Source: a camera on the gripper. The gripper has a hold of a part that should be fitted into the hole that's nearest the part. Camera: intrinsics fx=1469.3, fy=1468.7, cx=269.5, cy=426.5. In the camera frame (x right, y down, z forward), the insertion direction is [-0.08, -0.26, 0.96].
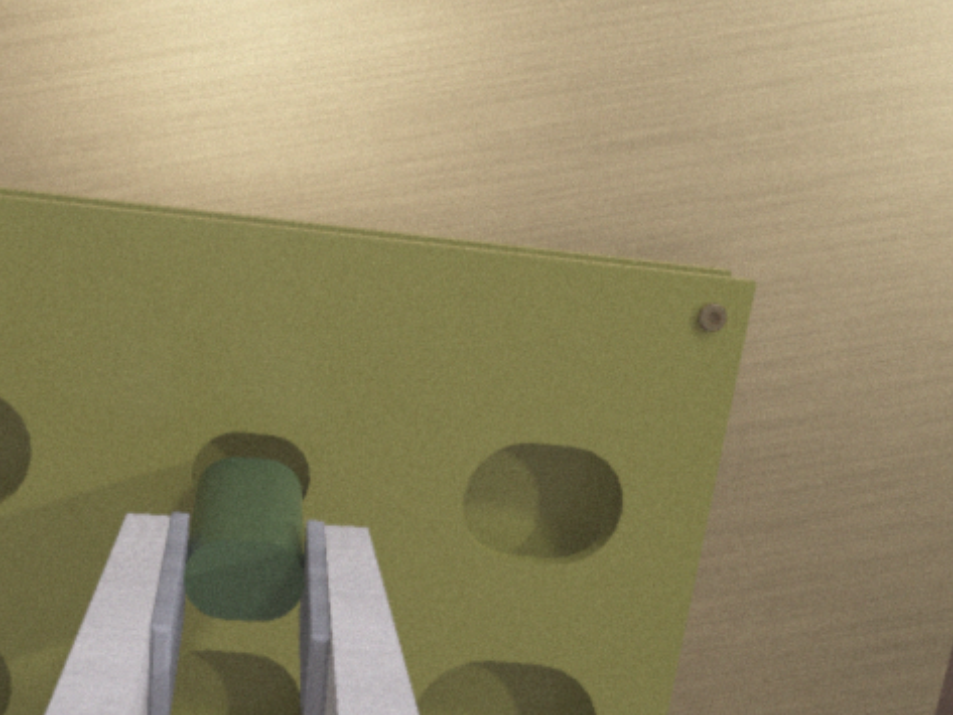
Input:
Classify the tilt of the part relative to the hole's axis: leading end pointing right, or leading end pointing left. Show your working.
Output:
Leading end at [249, 494]
20 mm back along its center line: [245, 554]
If it were straight, that would be at [259, 543]
The difference has a component of 16.0 px left
At about 8.04 px/mm, that's 16.0 / 8.04 = 2.0 mm
Its back end leans asin(2.0 / 20) = 6° that way, so its leading end points right
Final answer: right

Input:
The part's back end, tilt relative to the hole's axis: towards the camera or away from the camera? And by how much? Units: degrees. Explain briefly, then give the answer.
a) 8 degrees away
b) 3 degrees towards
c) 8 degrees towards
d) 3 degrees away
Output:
Leading end at [249, 494]
20 mm back along its center line: [245, 554]
If it were straight, that would be at [259, 543]
The difference has a component of 8.3 px away from the camera
At about 7.56 px/mm, that's 8.3 / 7.56 = 1.1 mm
Its back end leans asin(1.1 / 20) = 3° that way, so its leading end points towards the camera
Final answer: d

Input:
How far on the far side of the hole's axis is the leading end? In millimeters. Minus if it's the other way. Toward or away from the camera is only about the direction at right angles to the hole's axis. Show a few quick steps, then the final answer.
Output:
Leading end at [249, 494], hole at [250, 476]
Gap along the axis ≈ 3.0 mm
Pushed straight in, it lands at [247, 487]
Its miss has a component of 9.6 px away from the camera
Scale that way ≈ 6.84 px/mm
Offset = 9.6 / 6.84 = 1.4 mm
Final answer: 1.4

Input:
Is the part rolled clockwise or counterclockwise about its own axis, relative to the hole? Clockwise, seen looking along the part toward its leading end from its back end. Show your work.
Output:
Across its leading end, its midline runs from [196, 490] to [301, 497]
Matched to the hole, that would run from [197, 487] to [300, 500]
So it's rolled about 4° counterclockwise
Final answer: counterclockwise
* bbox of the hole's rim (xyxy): [191, 432, 309, 520]
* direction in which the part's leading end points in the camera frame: [0.01, -0.33, 0.94]
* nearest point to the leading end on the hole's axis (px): [252, 483]
